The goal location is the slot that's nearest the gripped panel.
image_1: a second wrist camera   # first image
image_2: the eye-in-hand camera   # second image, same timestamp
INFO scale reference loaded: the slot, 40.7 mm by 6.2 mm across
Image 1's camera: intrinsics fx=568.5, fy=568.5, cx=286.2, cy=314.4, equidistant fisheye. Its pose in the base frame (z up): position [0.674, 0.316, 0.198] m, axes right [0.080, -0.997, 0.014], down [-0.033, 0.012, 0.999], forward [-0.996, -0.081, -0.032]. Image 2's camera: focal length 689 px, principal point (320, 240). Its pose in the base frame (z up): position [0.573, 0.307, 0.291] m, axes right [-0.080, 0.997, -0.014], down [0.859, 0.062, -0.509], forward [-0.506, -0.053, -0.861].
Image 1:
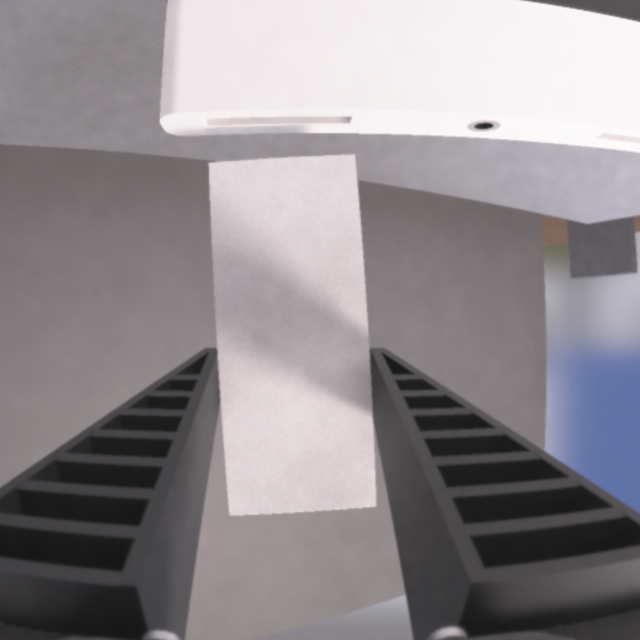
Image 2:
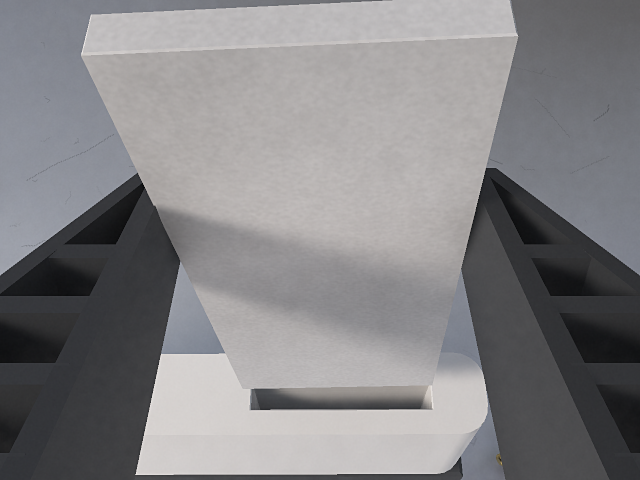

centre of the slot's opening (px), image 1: (277, 121)
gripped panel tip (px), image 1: (281, 160)
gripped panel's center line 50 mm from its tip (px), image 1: (292, 341)
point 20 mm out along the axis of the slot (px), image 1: (278, 189)
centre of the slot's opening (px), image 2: (341, 395)
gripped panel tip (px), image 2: (336, 375)
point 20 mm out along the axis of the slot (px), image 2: (342, 364)
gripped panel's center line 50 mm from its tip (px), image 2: (323, 262)
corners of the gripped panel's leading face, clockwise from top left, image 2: (244, 364), (430, 360), (432, 385), (242, 389)
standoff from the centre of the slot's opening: 12 mm
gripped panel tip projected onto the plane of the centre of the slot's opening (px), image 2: (336, 392)
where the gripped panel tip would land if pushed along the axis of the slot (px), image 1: (281, 121)
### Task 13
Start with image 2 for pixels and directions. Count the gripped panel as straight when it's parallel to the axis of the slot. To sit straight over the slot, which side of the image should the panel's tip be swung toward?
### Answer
Left
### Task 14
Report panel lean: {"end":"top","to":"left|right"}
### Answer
{"end":"top","to":"left"}
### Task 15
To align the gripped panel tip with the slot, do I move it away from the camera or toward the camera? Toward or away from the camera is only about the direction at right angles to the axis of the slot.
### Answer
toward
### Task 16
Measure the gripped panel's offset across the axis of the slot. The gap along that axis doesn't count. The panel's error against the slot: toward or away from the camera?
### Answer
Away
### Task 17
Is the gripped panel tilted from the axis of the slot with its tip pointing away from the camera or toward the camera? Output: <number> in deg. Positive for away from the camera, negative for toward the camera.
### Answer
0
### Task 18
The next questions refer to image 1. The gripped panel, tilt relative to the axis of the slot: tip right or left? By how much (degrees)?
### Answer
left, 3°
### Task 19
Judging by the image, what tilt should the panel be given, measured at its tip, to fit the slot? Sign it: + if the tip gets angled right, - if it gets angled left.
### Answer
3°
